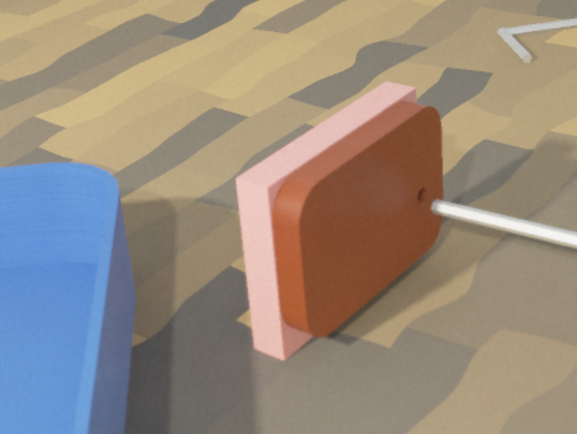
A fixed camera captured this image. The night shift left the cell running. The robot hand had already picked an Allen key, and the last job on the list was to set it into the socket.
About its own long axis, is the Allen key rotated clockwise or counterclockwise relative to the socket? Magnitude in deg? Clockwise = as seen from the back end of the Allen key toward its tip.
Unclear from this view: probably between 31 degrees clockwise and 13 degrees counterclockwise. A closer look or another angle would help.
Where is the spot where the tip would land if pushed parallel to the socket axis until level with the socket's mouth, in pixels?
[422, 203]
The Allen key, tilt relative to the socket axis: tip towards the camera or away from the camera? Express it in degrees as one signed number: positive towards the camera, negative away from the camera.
3
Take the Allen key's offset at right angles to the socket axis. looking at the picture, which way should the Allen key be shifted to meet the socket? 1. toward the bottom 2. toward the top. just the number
2
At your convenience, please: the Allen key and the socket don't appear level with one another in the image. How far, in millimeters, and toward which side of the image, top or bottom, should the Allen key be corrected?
Toward the top, 1.7 mm
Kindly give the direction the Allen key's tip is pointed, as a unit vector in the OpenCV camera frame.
[-0.78, -0.20, 0.60]
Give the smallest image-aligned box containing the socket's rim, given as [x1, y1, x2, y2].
[417, 187, 426, 203]
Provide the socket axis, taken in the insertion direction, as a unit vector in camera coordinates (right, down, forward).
[-0.74, -0.22, 0.64]
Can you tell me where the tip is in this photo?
[434, 206]
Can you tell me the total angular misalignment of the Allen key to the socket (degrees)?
3
